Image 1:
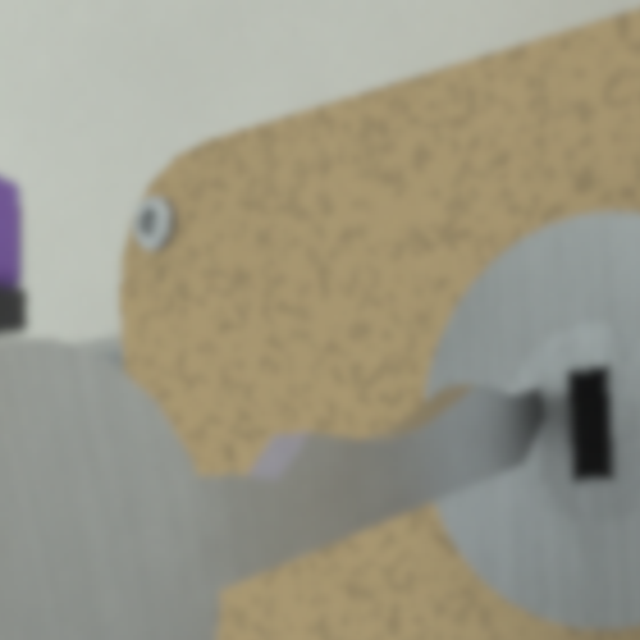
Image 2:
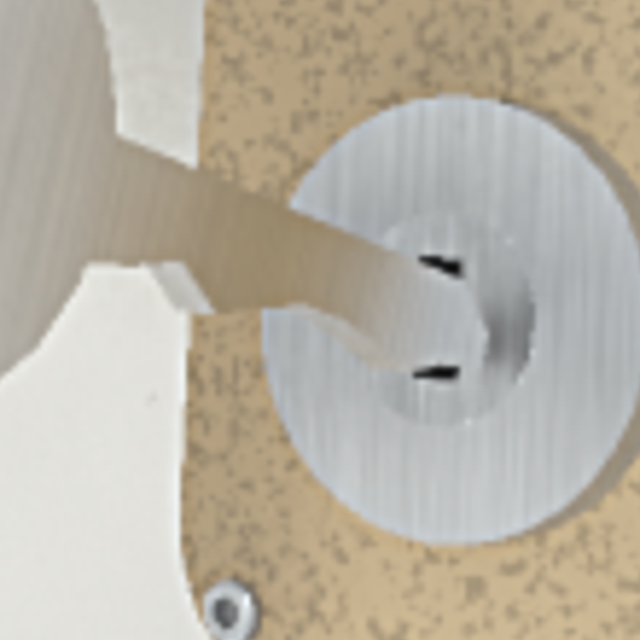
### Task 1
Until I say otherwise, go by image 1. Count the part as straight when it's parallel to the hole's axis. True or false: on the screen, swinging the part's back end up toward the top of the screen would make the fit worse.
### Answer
False
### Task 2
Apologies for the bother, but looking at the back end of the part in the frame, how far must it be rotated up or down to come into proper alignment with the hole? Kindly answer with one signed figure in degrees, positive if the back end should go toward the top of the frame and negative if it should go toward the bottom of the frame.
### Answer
+12°
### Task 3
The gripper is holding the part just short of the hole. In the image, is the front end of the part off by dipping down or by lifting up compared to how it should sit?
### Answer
up
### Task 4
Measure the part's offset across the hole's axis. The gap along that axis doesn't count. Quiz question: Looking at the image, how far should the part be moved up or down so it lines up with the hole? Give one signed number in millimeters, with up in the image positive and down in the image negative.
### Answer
-1.5 mm
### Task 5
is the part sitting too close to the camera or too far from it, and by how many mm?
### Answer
too far from the camera, 3.4 mm
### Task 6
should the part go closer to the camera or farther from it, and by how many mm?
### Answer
closer to the camera, 3.4 mm
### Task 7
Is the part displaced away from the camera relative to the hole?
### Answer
Yes
